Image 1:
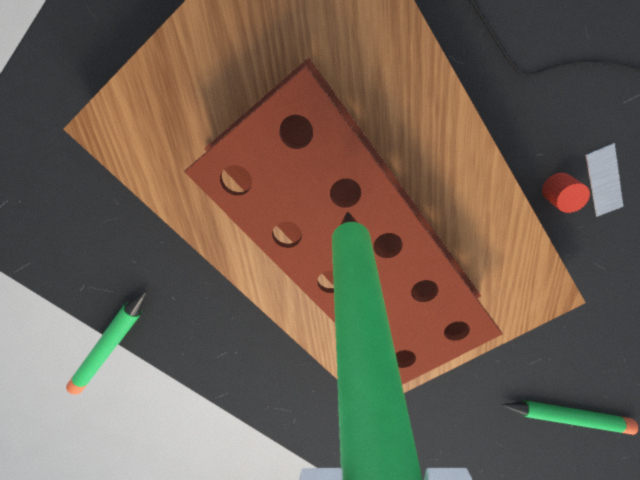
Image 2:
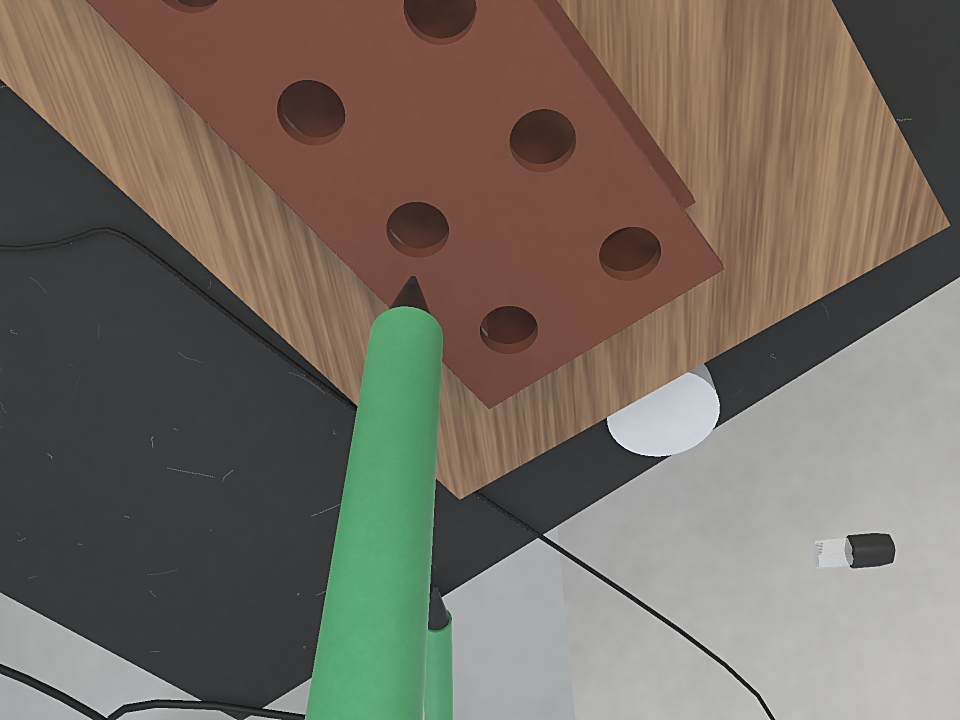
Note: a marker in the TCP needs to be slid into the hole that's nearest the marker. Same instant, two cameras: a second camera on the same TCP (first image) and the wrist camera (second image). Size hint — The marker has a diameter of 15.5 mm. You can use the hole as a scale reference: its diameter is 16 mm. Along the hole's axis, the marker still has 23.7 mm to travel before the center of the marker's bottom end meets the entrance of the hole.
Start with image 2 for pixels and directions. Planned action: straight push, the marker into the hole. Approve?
Yes. It's lined up and straight, so guide it straight in.
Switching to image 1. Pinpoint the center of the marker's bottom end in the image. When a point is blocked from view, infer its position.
(347, 213)
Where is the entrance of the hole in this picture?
(345, 193)
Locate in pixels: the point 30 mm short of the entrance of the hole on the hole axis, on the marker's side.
(349, 219)
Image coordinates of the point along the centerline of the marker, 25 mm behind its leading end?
(351, 240)
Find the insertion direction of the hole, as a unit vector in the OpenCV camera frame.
[0.00, -0.50, 0.87]
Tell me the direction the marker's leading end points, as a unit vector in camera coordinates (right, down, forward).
[0.00, -0.50, 0.87]
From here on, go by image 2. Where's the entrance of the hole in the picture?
(417, 230)
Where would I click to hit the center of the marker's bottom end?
(413, 278)
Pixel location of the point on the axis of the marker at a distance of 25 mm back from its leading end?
(406, 340)
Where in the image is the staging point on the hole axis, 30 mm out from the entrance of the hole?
(410, 292)
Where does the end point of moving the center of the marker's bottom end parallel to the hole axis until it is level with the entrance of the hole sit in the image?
(418, 230)
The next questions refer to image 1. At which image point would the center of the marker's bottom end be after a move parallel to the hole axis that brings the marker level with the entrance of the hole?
(345, 193)
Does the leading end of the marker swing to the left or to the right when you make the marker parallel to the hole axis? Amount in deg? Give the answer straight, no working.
0.1° left
